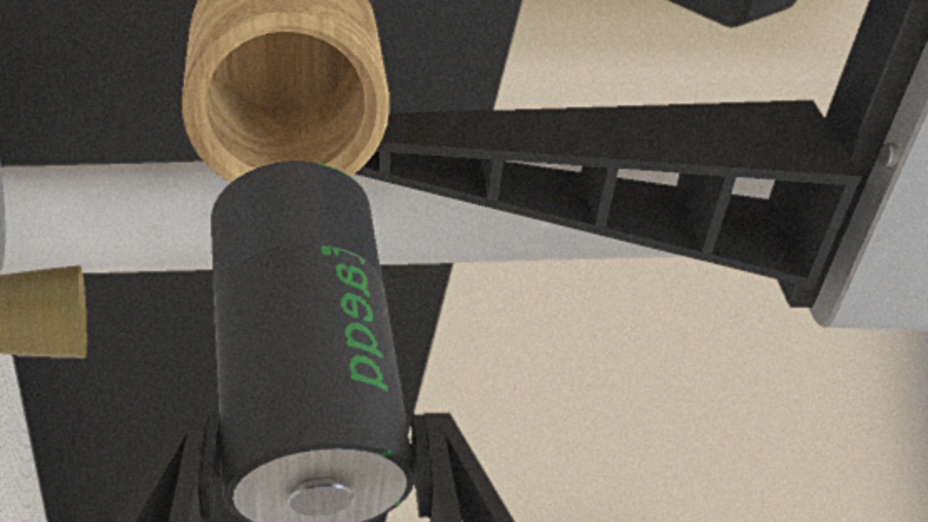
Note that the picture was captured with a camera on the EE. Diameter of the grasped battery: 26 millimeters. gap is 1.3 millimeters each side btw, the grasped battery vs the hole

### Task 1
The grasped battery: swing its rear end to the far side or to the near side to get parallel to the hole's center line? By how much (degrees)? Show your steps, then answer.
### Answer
Tip at (290, 217)
50 mm back along its center line: (320, 492)
If it were straight, that would be at (298, 448)
The difference has a component of 52.6 px to the far side
At about 5.0 px/mm, that's 52.6 / 5.0 = 10.5 mm
Its rear end leans asin(10.5 / 50) = 12° that way, so its tip points to the near side
So: 12° to the near side

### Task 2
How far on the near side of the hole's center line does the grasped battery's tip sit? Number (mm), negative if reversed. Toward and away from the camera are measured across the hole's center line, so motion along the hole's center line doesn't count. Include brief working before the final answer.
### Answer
Tip at (290, 217), hole at (286, 112)
Gap along the axis ≈ 26.6 mm
Pushed straight in, it lands at (287, 131)
Its miss has a component of 19.1 px to the far side
Scale that way ≈ 4.92 px/mm
Offset = 19.1 / 4.92 = 3.9 mm
So: -3.9

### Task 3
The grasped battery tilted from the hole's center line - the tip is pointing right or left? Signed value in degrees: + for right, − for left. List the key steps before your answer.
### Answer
Tip at (290, 217)
50 mm back along its center line: (320, 492)
If it were straight, that would be at (298, 448)
The difference has a component of 20.4 px right
At about 7.65 px/mm, that's 20.4 / 7.65 = 2.7 mm
Its rear end leans asin(2.7 / 50) = 3° that way, so its tip points left
So: -3

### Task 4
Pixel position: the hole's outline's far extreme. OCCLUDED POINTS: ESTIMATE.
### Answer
(288, 179)

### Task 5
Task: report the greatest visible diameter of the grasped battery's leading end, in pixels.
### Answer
160

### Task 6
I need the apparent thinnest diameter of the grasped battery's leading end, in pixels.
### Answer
108

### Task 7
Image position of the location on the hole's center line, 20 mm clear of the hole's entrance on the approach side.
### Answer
(288, 174)

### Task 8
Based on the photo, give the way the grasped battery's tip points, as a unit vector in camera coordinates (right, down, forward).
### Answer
[-0.10, -0.82, 0.57]

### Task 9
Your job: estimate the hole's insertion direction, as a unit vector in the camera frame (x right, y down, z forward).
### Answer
[-0.04, -0.68, 0.73]

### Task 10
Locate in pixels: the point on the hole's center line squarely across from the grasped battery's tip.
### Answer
(289, 197)
